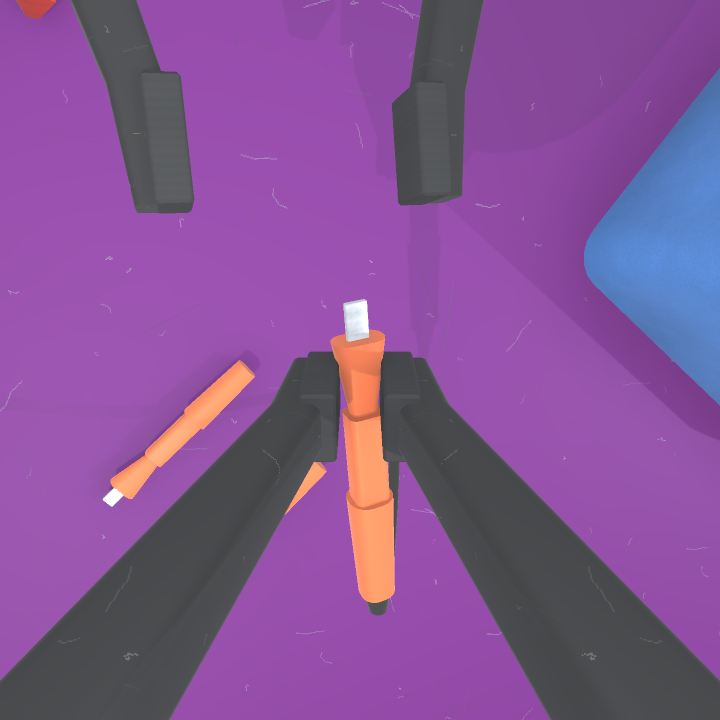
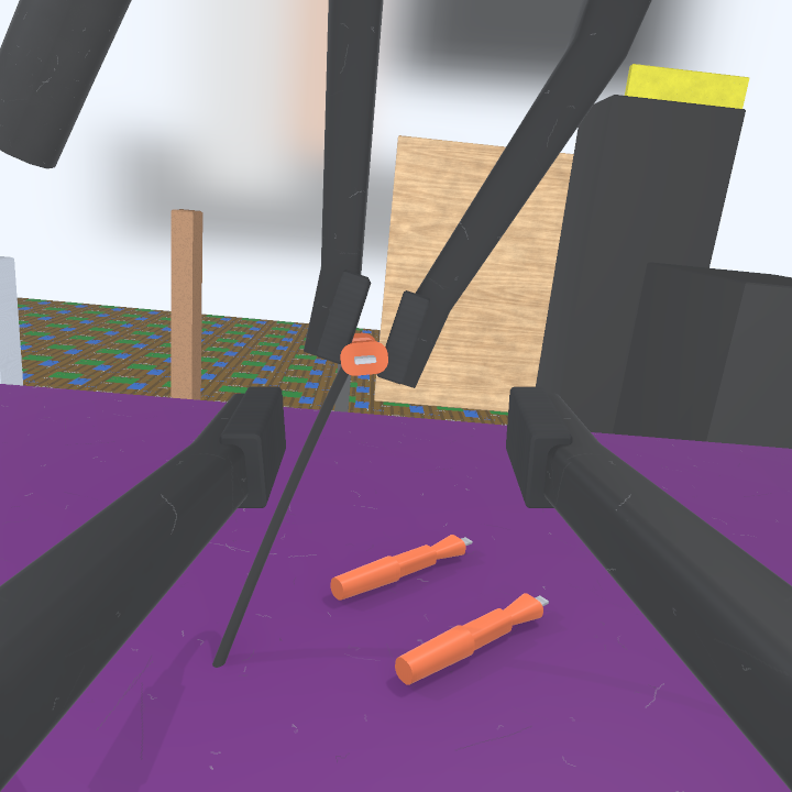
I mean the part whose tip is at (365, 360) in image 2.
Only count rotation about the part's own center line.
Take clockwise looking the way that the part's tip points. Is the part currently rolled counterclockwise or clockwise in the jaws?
clockwise

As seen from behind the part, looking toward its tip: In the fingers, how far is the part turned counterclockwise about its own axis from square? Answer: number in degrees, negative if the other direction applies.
-23
